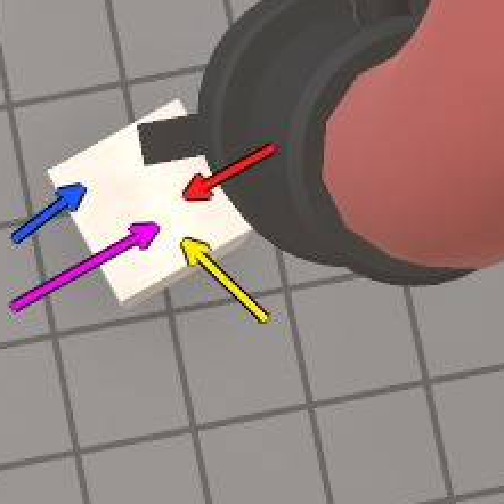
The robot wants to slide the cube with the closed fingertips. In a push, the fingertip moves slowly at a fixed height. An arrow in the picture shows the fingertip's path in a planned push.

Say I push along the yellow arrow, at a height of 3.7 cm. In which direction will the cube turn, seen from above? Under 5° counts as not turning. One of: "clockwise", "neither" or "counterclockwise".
neither
